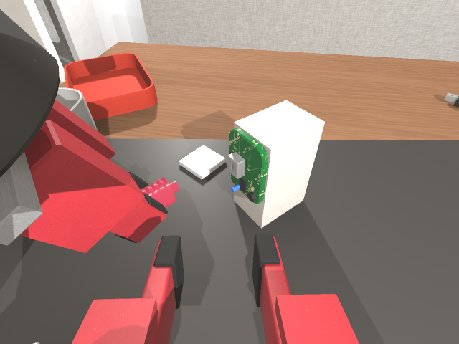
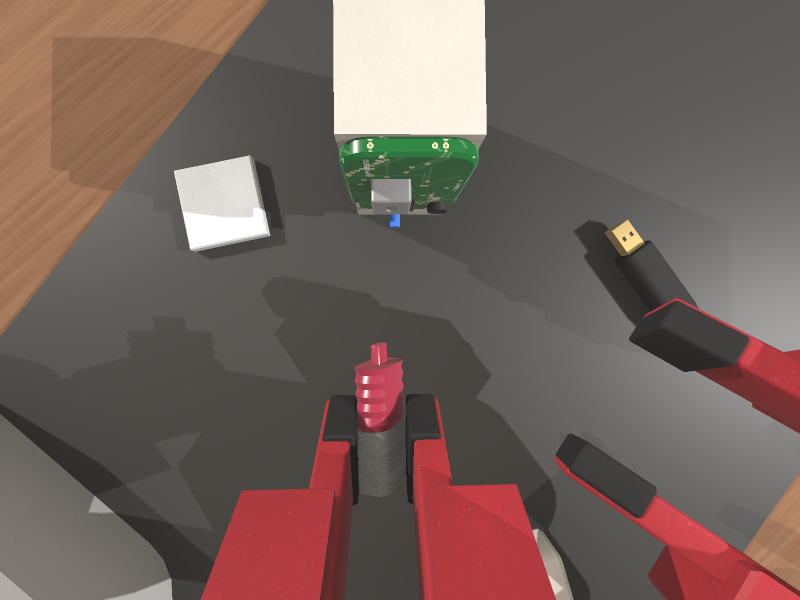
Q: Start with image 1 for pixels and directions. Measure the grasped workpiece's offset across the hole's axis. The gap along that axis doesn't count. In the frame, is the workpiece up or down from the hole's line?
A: It's up from the line in the frame.
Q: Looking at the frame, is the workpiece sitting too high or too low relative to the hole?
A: Too high
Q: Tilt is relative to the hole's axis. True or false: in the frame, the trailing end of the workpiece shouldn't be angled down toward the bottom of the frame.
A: True
